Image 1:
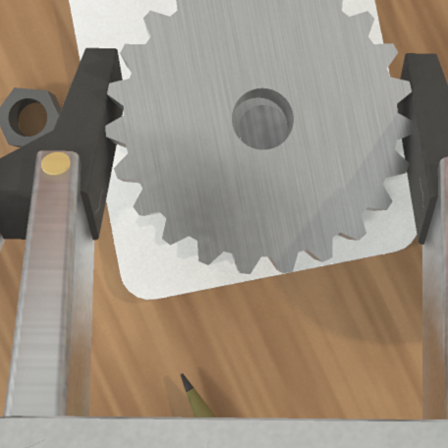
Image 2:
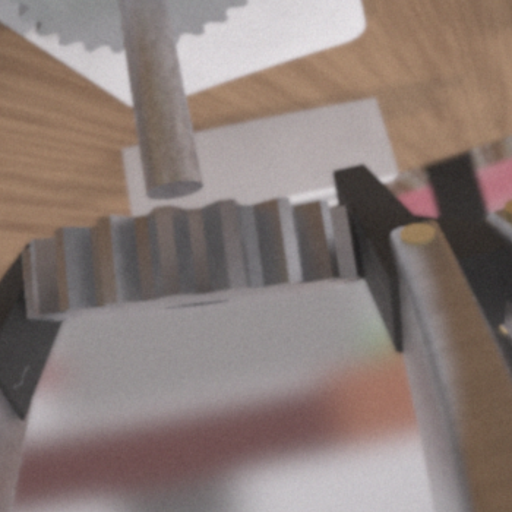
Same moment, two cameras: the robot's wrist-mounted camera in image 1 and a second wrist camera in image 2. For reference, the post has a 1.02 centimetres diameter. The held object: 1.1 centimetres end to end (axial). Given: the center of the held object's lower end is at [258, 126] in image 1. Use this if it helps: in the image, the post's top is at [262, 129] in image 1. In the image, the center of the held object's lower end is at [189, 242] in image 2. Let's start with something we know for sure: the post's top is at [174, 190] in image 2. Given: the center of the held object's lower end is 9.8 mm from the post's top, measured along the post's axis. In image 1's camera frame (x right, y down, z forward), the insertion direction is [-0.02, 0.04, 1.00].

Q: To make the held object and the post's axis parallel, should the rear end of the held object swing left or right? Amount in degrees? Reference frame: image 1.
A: Left, 4.2°
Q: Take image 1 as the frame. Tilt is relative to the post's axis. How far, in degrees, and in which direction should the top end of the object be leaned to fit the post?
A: 4.2° to the left
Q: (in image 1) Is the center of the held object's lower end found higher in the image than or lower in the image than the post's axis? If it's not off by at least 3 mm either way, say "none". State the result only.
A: none
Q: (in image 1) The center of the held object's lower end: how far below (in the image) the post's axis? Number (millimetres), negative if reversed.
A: 0.6
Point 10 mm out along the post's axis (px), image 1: [263, 123]
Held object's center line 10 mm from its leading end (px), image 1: [262, 119]
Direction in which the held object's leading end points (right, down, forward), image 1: [-0.09, 0.05, 0.99]
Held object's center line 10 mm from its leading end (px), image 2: [196, 301]
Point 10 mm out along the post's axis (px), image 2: [185, 245]
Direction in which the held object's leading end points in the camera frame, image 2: [-0.13, -0.97, 0.20]
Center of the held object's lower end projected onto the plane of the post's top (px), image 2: [178, 188]
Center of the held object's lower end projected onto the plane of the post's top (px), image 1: [258, 132]
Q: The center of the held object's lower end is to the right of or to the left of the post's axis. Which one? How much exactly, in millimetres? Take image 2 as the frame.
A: Right, 0.8 mm
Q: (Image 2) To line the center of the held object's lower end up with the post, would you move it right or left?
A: Left
